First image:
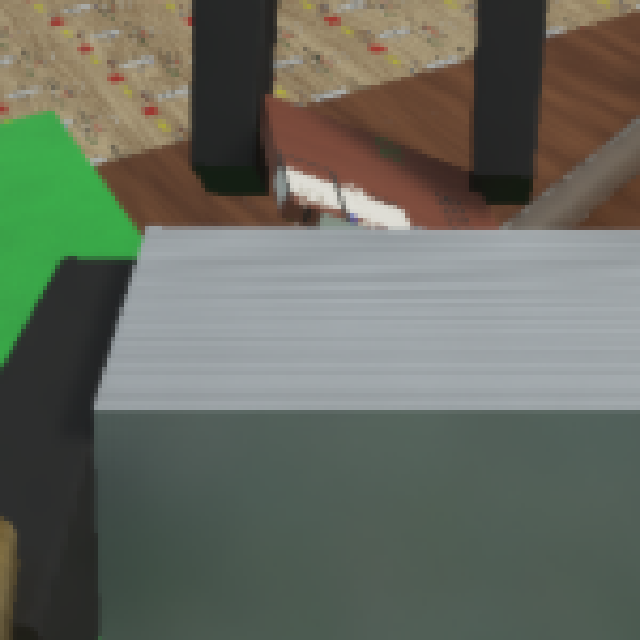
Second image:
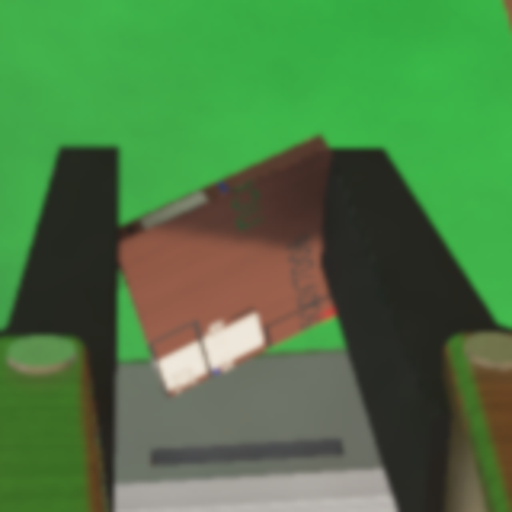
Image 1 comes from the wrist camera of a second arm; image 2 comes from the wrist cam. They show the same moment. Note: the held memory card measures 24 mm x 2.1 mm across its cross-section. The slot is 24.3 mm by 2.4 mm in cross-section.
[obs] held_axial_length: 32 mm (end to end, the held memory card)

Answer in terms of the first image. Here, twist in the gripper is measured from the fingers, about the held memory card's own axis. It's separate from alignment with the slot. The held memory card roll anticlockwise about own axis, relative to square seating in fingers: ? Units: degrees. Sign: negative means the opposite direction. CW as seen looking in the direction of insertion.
+23
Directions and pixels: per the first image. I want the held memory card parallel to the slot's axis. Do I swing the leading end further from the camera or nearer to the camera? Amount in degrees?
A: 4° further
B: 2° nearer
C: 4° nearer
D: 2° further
C
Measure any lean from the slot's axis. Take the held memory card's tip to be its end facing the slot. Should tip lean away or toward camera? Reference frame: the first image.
toward
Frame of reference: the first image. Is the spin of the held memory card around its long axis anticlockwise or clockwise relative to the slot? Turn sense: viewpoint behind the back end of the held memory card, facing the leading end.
anticlockwise
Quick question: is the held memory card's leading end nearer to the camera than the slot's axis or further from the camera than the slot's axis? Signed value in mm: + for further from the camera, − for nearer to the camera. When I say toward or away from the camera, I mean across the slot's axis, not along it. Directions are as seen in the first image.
+3
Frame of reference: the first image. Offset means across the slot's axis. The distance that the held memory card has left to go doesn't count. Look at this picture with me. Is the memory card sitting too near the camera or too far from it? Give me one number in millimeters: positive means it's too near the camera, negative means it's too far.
-3 mm
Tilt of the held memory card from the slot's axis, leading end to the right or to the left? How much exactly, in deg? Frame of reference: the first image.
right, 6°
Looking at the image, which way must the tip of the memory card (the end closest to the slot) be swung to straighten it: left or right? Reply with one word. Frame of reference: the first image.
left
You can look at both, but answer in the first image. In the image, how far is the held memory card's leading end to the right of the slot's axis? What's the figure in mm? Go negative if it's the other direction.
+1
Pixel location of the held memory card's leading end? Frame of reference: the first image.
(407, 252)
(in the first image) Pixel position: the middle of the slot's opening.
(396, 288)
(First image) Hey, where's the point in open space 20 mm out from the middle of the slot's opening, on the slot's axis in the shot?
(389, 213)
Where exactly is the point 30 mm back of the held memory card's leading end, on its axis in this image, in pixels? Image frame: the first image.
(365, 146)
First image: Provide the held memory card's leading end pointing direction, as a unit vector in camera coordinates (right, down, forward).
[0.20, 0.36, -0.91]
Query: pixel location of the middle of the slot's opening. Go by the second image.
(246, 452)
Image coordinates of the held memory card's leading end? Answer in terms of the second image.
(256, 346)
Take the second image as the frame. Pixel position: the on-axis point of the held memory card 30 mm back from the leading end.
(222, 198)
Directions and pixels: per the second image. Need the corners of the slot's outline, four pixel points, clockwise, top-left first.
(149, 449), (341, 437), (343, 455), (149, 466)
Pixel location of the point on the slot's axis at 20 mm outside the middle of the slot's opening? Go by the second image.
(243, 365)
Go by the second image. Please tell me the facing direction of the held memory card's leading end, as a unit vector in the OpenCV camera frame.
[0.11, 0.63, 0.77]
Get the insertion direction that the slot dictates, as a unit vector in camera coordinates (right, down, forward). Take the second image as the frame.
[0.00, 0.68, 0.73]
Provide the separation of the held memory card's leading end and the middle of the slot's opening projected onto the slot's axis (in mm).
19 mm
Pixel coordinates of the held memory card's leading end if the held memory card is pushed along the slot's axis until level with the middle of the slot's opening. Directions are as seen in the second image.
(258, 428)
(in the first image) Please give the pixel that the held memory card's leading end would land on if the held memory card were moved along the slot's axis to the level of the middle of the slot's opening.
(415, 327)
